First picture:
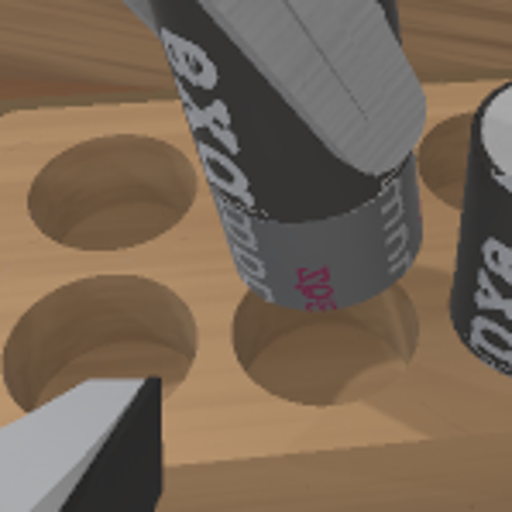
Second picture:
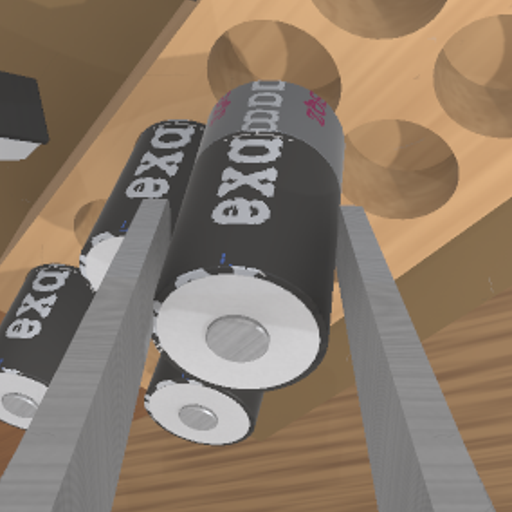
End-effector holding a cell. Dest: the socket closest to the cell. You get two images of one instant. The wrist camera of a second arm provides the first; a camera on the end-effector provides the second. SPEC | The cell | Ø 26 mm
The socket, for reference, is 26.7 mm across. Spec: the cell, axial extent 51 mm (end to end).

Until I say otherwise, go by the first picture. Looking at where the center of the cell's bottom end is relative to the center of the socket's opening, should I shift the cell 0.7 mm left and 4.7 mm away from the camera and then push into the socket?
No. That move goes the wrong way. Tilt the cell's rear end 8 degrees right, pivoting on its tip. Shift the cell 0.7 mm left and 4.7 mm towards the camera. Then guide it straight in.
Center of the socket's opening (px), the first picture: (325, 327)
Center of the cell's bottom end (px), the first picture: (328, 238)
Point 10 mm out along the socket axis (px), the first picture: (324, 281)
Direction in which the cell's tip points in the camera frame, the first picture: [0.11, 0.68, 0.72]
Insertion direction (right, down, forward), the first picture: [-0.02, 0.68, 0.74]
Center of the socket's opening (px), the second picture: (273, 81)
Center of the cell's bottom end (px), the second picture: (275, 141)
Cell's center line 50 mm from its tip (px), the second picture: (238, 335)
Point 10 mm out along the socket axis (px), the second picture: (262, 112)
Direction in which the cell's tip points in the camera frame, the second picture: [0.04, -0.67, 0.74]
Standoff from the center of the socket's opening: 13.5 mm
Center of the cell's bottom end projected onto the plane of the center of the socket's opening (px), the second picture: (289, 98)
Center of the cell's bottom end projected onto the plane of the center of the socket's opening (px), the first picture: (329, 301)
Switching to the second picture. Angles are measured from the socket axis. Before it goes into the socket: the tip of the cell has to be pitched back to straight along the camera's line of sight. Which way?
Toward the lens
